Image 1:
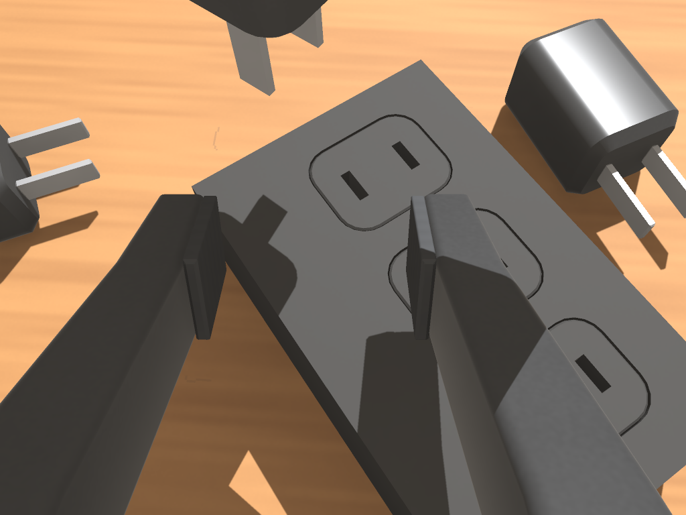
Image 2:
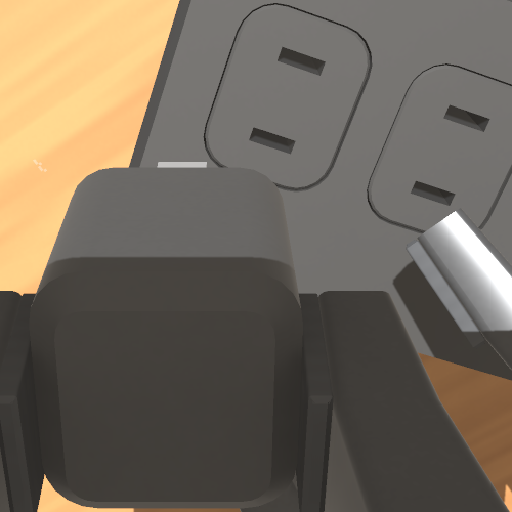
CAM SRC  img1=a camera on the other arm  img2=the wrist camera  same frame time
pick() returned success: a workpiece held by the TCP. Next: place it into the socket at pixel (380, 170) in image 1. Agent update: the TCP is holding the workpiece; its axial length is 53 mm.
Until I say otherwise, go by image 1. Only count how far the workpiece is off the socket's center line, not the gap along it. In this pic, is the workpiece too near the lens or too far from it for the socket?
Too far
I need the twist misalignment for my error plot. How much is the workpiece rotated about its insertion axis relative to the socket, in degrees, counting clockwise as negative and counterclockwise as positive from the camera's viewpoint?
18.7°
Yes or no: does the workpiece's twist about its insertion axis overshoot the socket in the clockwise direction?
No
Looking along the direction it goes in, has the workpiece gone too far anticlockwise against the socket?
Yes
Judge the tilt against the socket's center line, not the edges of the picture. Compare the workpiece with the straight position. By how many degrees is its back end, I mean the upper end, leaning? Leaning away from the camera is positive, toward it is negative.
+1.8°
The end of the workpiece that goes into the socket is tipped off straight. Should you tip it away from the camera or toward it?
away
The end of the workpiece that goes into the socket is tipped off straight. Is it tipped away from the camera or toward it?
toward
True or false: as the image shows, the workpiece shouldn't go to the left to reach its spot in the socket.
True
